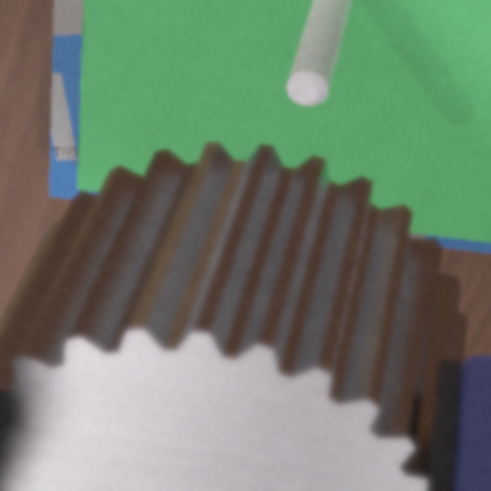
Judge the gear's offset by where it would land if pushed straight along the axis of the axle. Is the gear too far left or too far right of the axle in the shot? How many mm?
Right, 0.8 mm
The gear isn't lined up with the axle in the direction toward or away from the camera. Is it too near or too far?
Too near
